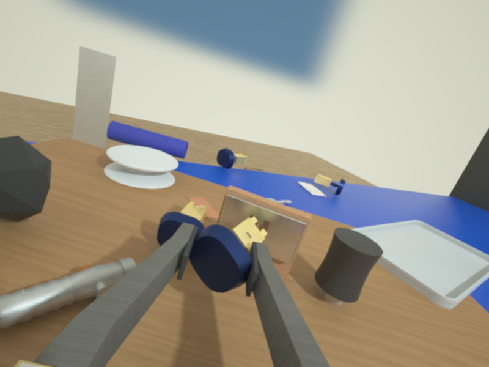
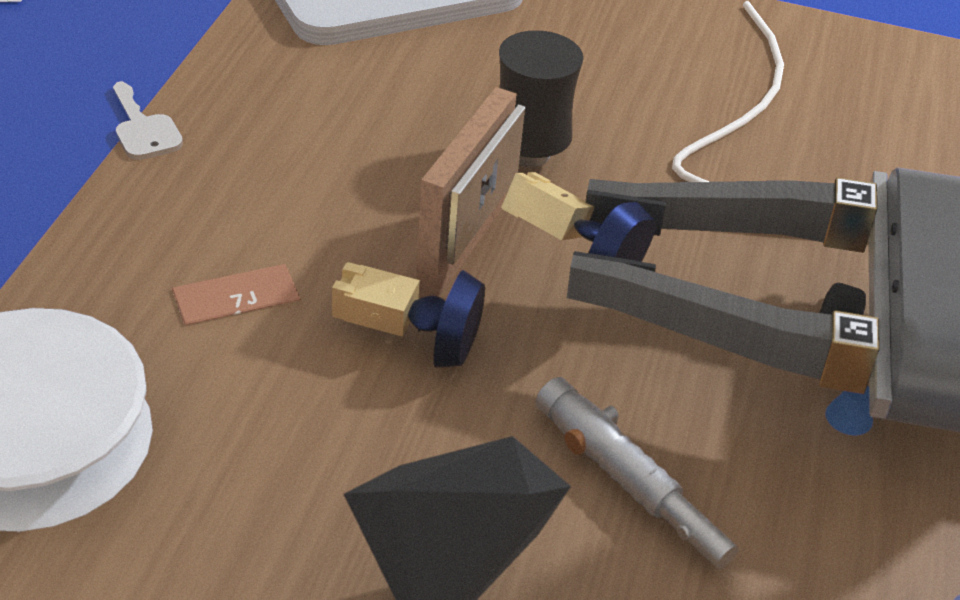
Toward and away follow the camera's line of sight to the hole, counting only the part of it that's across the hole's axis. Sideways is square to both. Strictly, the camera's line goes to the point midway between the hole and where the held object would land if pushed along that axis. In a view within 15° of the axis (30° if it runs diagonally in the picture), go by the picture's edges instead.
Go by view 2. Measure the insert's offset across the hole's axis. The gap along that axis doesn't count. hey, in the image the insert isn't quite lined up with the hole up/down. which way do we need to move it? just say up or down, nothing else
down
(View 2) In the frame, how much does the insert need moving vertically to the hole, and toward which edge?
1.7 mm, toward the bottom edge
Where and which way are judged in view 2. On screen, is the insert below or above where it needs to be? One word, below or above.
above
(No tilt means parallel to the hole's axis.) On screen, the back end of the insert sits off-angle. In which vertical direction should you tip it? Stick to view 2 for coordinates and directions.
Up
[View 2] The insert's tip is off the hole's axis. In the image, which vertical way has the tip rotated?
Up
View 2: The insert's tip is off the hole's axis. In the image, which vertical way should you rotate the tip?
Down
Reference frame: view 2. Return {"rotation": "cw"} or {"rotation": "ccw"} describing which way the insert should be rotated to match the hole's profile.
{"rotation": "ccw"}
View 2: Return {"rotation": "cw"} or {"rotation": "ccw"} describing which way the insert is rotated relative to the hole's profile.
{"rotation": "cw"}
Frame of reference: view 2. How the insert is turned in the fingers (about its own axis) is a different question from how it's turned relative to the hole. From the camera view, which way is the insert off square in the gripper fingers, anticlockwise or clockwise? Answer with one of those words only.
clockwise
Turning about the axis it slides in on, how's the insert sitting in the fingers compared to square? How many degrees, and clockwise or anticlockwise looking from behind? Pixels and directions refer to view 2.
29 degrees clockwise
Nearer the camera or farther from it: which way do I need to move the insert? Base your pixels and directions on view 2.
Farther from it.
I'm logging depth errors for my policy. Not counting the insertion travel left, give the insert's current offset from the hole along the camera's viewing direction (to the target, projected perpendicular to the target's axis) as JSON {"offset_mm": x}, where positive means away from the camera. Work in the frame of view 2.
{"offset_mm": -3.0}
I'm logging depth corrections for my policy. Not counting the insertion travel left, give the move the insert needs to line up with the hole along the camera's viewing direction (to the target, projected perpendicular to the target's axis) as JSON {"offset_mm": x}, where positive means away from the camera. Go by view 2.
{"offset_mm": 3.0}
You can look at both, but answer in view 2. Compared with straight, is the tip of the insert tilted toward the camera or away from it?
The tip is tilted 9° away from the camera.
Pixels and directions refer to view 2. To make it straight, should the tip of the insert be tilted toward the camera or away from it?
The tip should be tilted 9° toward the camera.
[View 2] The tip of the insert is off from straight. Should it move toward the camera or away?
toward
